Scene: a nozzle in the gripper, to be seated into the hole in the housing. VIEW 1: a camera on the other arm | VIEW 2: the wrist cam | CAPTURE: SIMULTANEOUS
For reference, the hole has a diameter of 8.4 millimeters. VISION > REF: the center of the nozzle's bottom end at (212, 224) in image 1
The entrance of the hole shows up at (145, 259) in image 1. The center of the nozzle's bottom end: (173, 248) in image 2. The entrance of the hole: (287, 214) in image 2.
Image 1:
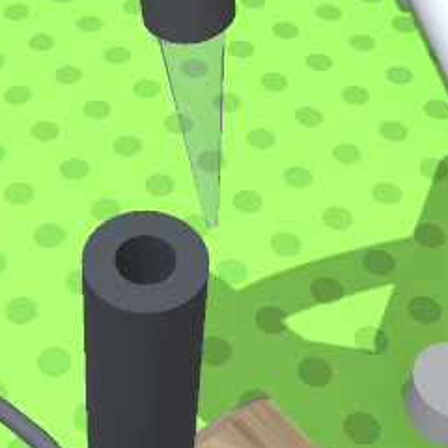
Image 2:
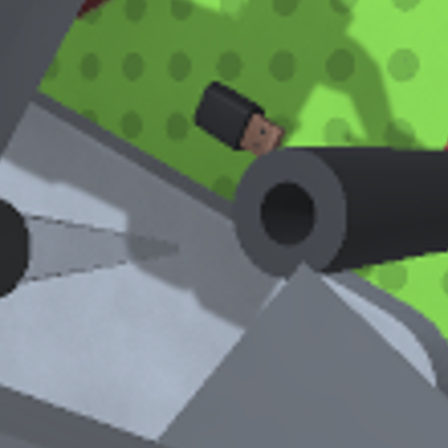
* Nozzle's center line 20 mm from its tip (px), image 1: (199, 106)
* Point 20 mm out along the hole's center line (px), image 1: (148, 158)
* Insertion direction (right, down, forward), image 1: [-0.01, 0.75, 0.66]
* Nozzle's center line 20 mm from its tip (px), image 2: (76, 248)
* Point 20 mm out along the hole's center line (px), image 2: (195, 222)
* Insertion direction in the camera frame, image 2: [0.62, -0.04, 0.78]
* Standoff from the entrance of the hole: 13.2 mm
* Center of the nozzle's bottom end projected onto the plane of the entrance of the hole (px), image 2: (233, 241)
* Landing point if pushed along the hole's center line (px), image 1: (206, 288)
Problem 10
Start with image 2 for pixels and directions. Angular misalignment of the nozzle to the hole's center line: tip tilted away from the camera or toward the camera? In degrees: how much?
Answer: Away, 6 degrees
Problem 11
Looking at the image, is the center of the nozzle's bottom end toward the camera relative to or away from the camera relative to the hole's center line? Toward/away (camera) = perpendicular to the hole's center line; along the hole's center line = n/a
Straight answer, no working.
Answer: Away
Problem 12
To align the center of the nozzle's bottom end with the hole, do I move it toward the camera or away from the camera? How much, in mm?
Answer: Toward, 8.9 mm
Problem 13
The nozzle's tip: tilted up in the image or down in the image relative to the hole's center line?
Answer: Down
